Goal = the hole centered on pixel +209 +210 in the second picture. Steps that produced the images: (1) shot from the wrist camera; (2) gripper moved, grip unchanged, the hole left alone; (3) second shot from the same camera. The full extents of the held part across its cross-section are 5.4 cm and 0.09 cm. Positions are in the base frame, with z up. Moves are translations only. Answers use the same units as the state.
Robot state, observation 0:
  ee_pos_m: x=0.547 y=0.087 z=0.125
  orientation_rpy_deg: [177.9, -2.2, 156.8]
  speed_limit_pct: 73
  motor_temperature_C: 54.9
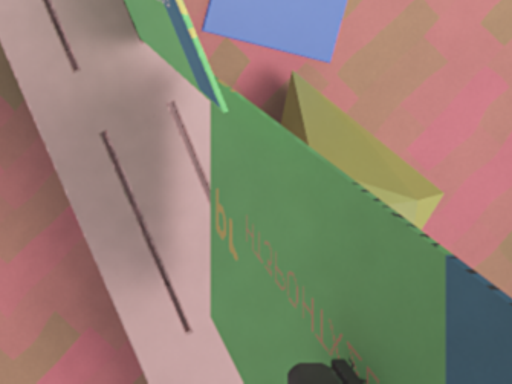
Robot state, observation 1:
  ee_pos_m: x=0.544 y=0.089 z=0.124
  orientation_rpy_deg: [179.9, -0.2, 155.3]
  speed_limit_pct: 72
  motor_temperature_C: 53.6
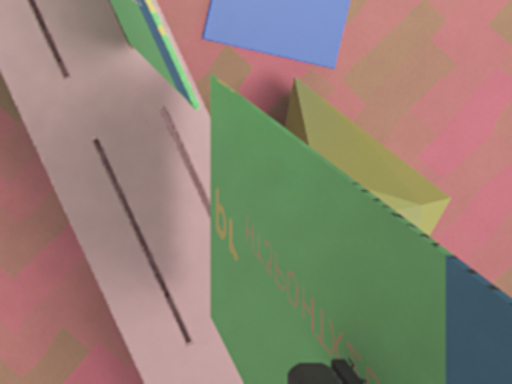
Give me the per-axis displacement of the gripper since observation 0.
x=-0.003 y=0.002 z=-0.001

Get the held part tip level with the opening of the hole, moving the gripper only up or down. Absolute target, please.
x=0.544 y=0.089 z=0.113
